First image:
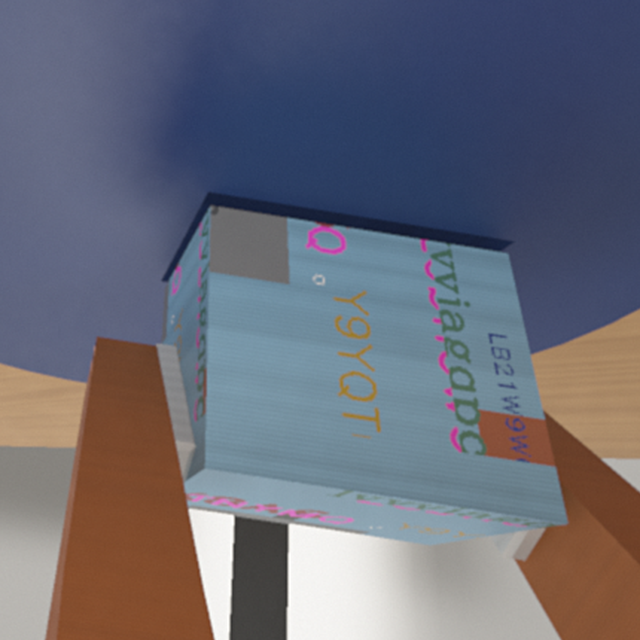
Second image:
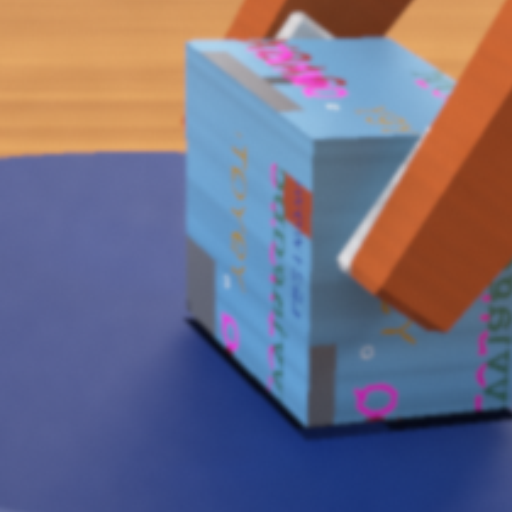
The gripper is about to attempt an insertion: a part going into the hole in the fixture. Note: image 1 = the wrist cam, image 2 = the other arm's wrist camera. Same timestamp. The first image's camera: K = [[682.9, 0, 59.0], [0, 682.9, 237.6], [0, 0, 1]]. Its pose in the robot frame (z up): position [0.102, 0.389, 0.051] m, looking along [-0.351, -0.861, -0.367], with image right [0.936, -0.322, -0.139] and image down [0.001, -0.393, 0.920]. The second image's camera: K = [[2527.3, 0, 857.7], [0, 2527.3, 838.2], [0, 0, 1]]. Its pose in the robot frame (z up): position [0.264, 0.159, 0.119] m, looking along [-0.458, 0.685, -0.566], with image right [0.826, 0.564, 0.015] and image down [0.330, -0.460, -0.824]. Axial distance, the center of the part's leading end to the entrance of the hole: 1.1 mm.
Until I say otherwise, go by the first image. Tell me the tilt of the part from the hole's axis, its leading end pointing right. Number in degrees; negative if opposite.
0

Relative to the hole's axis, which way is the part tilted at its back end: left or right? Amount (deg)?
0°

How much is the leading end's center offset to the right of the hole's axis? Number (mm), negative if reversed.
-0.1

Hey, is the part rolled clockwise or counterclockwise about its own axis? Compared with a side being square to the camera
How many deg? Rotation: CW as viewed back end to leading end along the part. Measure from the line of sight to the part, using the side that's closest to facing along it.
clockwise, 25°
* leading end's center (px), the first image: [317, 273]
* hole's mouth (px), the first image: [317, 263]
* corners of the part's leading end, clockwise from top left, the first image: [210, 205], [508, 253], [401, 326], [164, 289]
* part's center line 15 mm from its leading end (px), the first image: [326, 406]
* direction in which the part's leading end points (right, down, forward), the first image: [0.13, -0.86, 0.49]
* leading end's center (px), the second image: [346, 356]
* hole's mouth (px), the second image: [348, 367]
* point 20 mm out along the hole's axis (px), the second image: [354, 154]
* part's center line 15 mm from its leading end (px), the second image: [350, 197]
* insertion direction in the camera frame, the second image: [-0.13, 0.86, 0.50]
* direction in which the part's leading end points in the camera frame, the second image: [-0.13, 0.86, 0.50]
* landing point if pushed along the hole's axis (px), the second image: [346, 367]
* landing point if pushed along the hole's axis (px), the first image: [317, 264]
